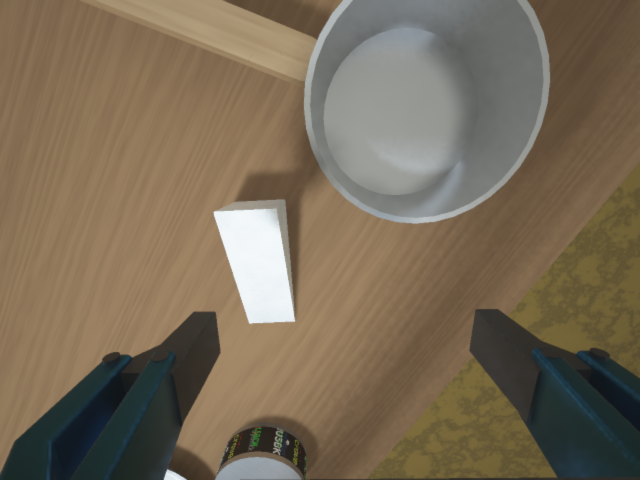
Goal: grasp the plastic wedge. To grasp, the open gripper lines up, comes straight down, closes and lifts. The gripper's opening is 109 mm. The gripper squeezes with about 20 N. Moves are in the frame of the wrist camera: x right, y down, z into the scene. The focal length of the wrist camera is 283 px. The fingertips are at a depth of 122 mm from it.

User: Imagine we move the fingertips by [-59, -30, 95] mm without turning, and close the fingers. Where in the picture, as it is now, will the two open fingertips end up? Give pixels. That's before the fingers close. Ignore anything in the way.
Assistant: [186, 253] and [328, 252]

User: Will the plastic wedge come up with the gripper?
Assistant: Yes

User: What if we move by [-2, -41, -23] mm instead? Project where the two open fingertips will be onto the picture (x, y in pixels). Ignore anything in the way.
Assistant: [189, 237] and [502, 234]

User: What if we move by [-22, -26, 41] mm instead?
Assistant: [205, 263] and [394, 261]

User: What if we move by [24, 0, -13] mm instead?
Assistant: [268, 344] and [553, 342]

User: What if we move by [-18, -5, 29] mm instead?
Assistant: [203, 306] and [409, 304]

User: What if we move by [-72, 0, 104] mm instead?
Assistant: [174, 290] and [310, 288]

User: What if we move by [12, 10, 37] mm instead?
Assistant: [263, 329] and [457, 328]

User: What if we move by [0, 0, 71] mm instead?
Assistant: [255, 298] and [415, 297]

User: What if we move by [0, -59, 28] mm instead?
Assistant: [237, 203] and [443, 201]
